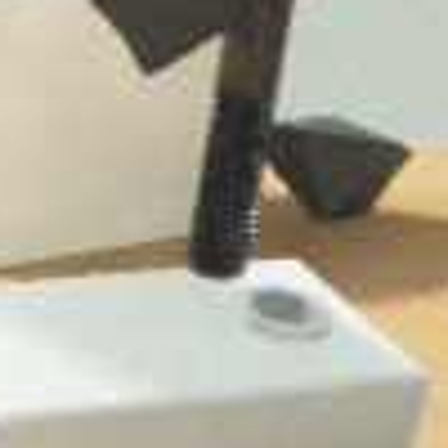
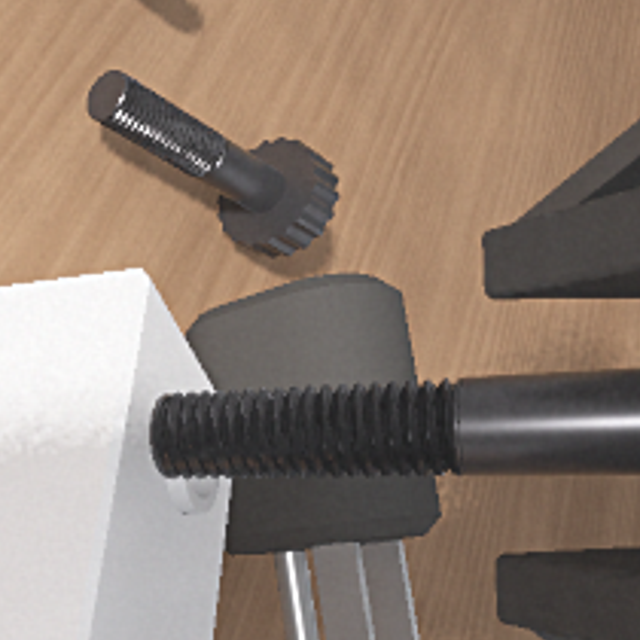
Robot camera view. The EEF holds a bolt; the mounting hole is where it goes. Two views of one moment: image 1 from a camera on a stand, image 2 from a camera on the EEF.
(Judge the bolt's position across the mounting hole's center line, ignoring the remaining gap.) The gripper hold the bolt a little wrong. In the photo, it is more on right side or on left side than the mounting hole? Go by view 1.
Left side
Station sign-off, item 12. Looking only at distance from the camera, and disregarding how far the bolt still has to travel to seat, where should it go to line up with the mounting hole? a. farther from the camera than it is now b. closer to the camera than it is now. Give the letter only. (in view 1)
b
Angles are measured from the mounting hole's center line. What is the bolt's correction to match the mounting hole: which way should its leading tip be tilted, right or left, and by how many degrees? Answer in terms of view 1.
Left, 2 degrees
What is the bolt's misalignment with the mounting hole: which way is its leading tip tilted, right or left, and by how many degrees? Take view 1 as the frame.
Right, 2 degrees
